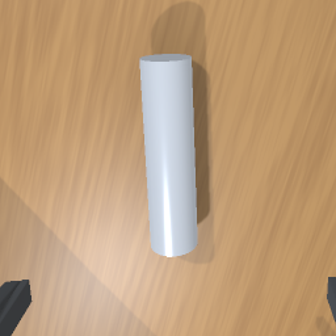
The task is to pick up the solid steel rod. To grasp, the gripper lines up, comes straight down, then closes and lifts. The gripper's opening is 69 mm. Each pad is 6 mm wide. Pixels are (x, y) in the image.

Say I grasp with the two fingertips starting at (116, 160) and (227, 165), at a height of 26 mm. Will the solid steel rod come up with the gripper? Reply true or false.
false
